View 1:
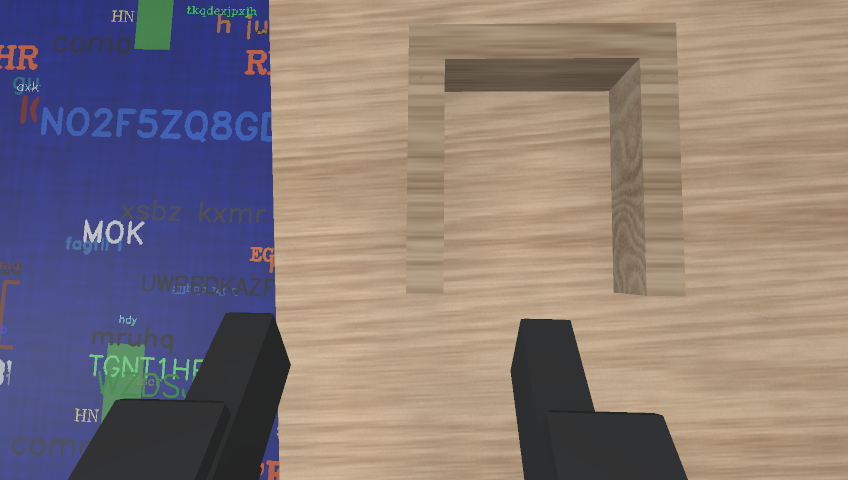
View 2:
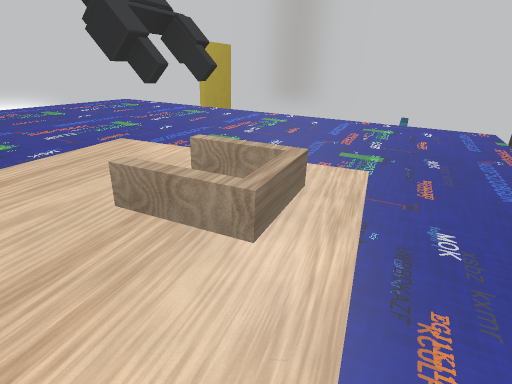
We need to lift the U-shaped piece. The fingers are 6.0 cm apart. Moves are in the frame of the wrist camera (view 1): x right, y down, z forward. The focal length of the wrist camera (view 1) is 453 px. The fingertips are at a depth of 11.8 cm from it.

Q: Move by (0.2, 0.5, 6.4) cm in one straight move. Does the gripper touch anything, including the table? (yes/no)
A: no

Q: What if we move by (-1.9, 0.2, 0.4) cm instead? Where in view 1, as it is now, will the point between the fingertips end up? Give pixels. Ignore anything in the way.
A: (329, 343)

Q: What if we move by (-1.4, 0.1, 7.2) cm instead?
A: (375, 302)

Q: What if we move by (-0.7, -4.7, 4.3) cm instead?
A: (386, 180)

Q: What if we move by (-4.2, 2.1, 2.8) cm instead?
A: (272, 384)
